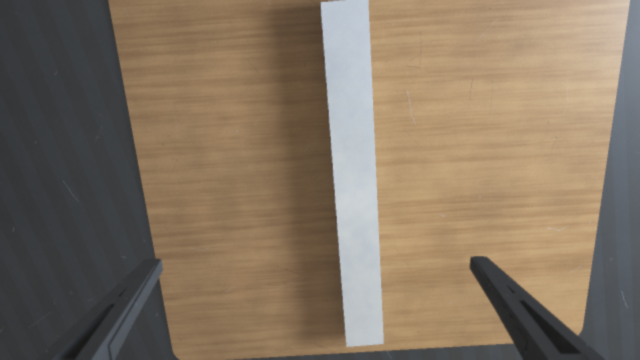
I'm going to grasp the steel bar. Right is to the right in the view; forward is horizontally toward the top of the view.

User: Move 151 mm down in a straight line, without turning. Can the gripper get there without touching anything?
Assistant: Yes
